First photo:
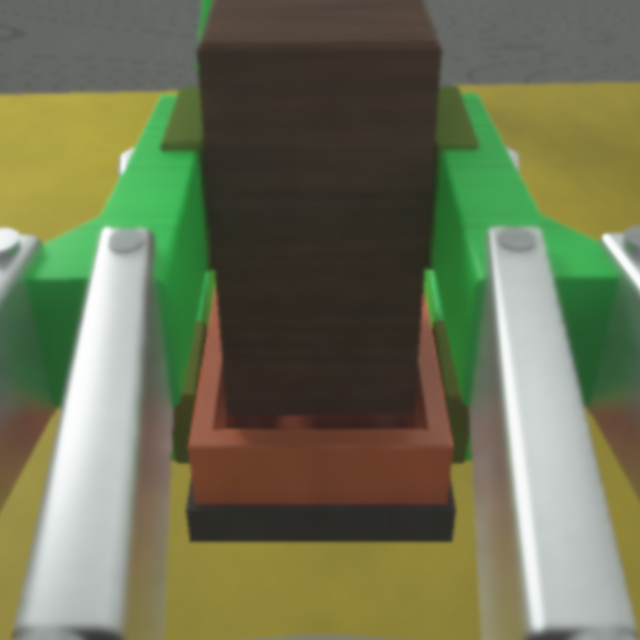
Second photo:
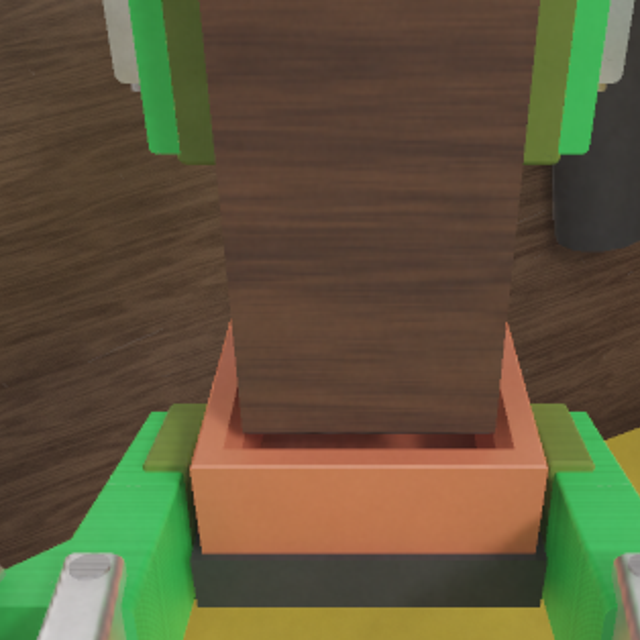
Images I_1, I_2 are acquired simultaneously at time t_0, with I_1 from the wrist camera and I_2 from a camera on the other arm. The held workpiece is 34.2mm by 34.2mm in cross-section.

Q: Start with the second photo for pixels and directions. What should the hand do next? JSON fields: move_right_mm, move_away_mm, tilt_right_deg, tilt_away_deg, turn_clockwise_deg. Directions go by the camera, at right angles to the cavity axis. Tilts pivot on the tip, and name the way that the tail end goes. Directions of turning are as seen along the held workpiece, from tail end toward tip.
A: {"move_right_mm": 0.0, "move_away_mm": 0.0, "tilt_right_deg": 0, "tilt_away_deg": 0, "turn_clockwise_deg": 0}

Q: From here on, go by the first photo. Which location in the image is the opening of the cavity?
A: [319, 355]

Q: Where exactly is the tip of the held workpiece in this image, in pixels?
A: [319, 355]

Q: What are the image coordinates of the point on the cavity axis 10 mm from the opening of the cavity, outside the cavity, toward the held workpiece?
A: [319, 316]

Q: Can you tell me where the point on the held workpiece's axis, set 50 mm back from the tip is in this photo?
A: [319, 131]

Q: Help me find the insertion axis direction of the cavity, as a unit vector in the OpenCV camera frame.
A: [0.01, 0.86, 0.51]

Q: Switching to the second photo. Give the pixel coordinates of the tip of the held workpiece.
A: [368, 375]

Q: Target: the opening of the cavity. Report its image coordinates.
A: [368, 376]

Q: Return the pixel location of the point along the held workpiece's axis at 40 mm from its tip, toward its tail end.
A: [369, 93]

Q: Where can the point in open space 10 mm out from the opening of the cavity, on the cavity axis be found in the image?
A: [368, 316]

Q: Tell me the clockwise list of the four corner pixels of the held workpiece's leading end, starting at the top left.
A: [271, 327], [465, 327], [486, 434], [251, 434]

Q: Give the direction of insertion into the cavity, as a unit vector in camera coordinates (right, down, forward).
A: [0.00, 0.80, 0.60]

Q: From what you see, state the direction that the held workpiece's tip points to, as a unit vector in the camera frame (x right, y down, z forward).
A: [0.00, 0.80, 0.60]

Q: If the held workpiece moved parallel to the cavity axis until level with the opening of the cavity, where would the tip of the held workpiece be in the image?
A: [368, 376]

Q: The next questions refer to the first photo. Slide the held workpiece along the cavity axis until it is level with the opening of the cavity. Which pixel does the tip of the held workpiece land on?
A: [319, 355]
